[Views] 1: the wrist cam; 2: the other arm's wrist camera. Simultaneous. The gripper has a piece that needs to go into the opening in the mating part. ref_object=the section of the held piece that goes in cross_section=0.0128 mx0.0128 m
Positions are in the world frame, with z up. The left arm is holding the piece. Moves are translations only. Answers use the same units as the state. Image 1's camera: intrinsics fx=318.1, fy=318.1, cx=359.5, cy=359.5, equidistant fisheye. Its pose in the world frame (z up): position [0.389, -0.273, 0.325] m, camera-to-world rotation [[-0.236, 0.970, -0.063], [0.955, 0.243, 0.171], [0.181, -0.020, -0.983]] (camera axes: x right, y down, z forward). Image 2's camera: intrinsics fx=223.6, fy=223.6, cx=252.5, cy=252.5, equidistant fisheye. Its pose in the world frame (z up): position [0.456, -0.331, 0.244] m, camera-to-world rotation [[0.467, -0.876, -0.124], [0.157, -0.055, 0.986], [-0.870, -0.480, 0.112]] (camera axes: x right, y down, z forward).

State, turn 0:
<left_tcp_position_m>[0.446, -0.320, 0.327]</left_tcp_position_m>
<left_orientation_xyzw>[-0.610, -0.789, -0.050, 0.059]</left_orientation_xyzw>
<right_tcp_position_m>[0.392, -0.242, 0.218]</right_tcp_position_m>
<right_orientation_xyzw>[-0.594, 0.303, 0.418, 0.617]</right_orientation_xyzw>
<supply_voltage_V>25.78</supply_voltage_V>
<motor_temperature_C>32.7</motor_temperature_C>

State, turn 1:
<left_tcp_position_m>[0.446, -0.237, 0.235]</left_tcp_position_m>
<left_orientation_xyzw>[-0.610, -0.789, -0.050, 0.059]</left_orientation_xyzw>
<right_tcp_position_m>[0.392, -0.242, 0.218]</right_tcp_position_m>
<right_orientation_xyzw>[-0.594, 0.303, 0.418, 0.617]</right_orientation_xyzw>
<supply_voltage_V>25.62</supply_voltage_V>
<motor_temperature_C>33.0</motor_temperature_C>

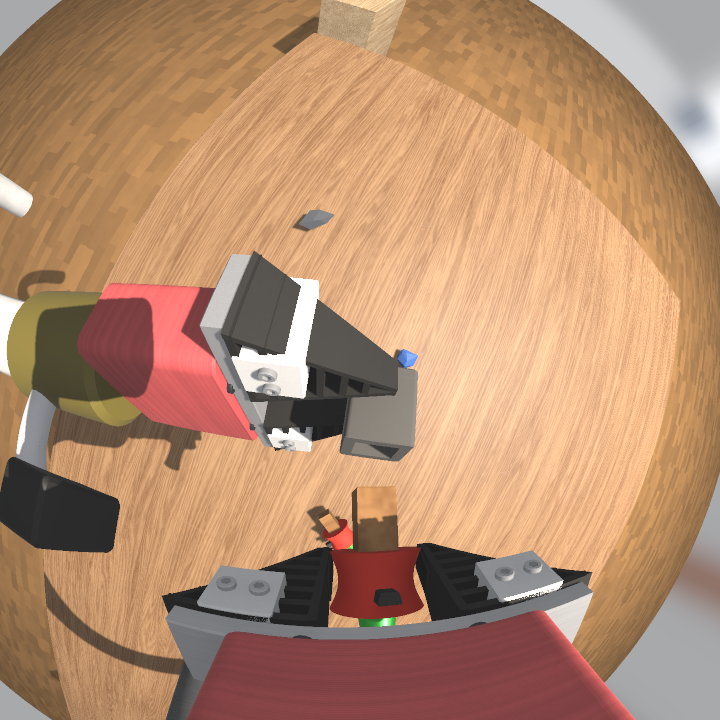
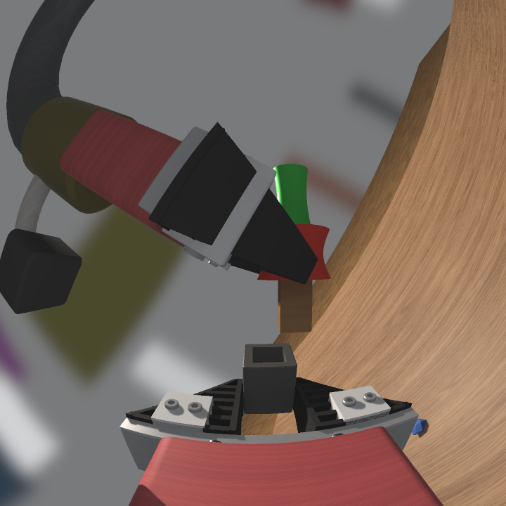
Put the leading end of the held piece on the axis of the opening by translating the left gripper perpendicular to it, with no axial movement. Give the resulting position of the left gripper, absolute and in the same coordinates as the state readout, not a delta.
[0.441, -0.241, 0.244]
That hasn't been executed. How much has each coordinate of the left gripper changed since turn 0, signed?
[0.000, 0.083, -0.092]
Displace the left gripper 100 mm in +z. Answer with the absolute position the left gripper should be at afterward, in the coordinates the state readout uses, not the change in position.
[0.446, -0.237, 0.335]
